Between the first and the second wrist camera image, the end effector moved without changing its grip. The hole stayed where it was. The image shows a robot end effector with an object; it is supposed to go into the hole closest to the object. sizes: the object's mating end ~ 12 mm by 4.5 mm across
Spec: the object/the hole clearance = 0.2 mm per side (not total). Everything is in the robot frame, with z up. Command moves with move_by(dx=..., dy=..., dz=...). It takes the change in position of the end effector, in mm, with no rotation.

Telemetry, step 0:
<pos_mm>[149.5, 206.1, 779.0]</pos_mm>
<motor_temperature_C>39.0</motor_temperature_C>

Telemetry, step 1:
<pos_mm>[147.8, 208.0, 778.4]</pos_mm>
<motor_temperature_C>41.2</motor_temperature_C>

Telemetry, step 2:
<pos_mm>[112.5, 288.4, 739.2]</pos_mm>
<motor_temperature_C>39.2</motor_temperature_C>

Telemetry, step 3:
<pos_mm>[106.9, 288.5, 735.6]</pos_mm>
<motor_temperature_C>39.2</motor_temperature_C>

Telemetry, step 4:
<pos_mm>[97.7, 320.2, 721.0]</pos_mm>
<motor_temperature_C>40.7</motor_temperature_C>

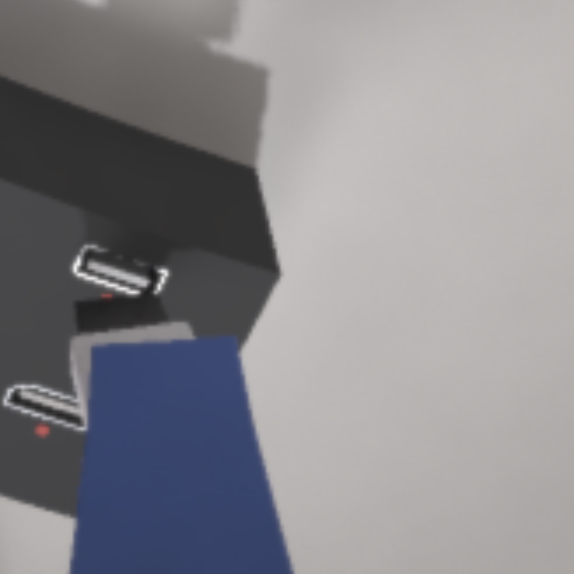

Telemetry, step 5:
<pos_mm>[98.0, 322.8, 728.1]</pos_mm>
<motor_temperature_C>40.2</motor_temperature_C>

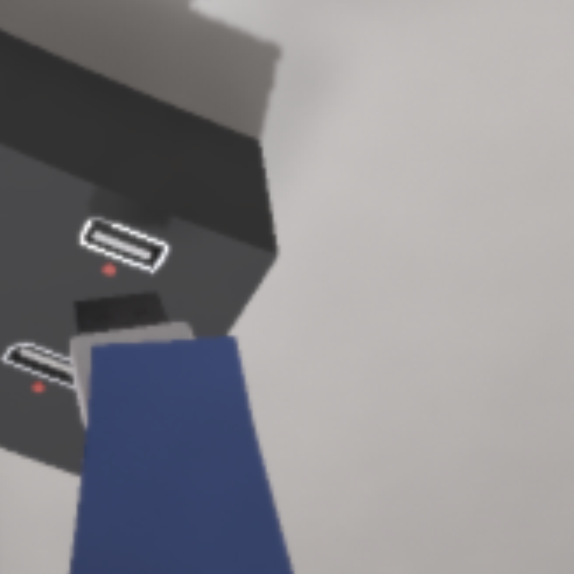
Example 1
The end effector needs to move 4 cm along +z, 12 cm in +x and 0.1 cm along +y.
move_by(dx=120.0, dy=1.0, dz=40.0)
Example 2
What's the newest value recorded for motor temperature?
40.2 C
